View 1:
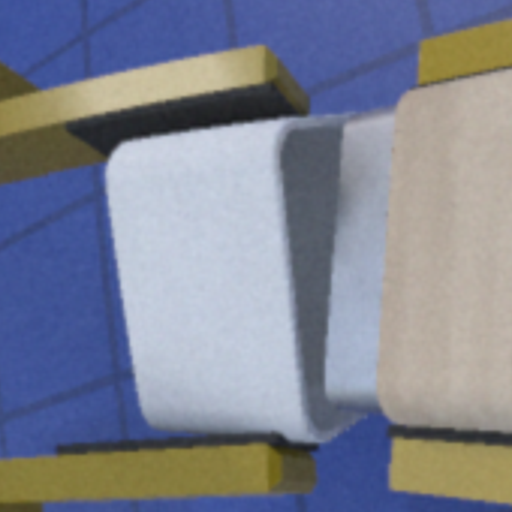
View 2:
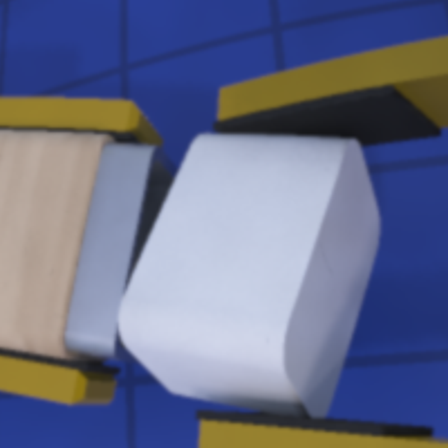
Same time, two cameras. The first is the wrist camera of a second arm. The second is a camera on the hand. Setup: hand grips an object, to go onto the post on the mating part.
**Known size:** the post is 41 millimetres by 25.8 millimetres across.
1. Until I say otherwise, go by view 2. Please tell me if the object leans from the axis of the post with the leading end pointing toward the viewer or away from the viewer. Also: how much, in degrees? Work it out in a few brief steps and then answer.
If it were straight, the object would be seen about 75° from end-on
It's seen about 60° from end-on
Its tail end leans 75 - 60 = 15° toward the viewer, so its leading end points away from the viewer
=> away, 15°
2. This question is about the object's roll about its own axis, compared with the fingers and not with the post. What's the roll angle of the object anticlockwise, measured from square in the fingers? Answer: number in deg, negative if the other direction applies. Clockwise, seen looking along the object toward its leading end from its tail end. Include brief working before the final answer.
Across its leading end, its midline runs from [147, 369] to [228, 171]
Square in the fingers, that would run from [169, 381] to [211, 149]
So it's rolled about 22° clockwise
=> -22
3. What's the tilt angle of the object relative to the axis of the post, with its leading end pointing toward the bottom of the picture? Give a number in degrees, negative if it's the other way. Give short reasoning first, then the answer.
Leading end at [190, 263]
20 mm back along its center line: [288, 274]
If it were straight, that would be at [294, 279]
The difference has a component of 3.8 px toward the top of the picture
At about 5.5 px/mm, that's 3.8 / 5.5 = 0.7 mm
Its tail end leans asin(0.7 / 20) = 2° that way, so its leading end points toward the bottom of the picture
=> 2
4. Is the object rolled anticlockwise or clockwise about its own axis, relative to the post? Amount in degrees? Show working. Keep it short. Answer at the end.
Across its leading end, its midline runs from [147, 369] to [228, 171]
Matched to the post, that would run from [167, 381] to [212, 150]
So it's rolled about 20° clockwise
=> clockwise, 20°
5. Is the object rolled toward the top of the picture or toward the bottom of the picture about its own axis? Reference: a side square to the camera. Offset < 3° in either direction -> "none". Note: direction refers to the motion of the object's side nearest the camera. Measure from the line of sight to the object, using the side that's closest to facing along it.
up
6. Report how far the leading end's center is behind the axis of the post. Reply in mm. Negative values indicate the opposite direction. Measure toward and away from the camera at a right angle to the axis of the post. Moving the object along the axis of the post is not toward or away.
-2.2
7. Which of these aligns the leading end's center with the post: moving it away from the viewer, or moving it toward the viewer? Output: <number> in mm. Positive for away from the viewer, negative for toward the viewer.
2.2
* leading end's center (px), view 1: [344, 271]
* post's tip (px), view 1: [397, 269]
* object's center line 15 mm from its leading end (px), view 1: [259, 273]
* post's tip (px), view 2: [153, 260]
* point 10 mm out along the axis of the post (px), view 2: [202, 267]
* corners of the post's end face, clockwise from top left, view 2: [154, 140], [188, 181], [152, 366], [111, 359]
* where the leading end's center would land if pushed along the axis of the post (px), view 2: [150, 257]
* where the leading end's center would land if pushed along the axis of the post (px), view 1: [387, 268]
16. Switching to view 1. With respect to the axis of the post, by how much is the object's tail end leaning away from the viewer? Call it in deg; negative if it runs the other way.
-14
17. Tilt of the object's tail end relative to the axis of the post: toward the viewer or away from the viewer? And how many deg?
toward, 14°
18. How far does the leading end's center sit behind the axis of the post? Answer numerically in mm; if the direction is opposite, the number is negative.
-2.3
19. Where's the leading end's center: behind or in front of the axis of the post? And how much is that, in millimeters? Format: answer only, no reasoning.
in front, 2.3 mm
